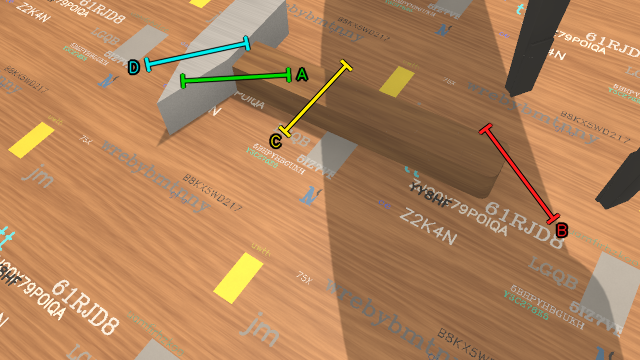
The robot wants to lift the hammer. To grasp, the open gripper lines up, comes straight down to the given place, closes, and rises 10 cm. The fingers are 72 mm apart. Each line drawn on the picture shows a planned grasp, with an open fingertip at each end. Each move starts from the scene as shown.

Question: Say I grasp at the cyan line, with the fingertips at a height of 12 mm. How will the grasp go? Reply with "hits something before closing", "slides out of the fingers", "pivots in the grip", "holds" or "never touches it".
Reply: hits something before closing

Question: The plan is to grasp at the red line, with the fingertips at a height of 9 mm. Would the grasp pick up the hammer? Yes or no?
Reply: No

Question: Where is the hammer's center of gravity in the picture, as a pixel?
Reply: (241, 55)
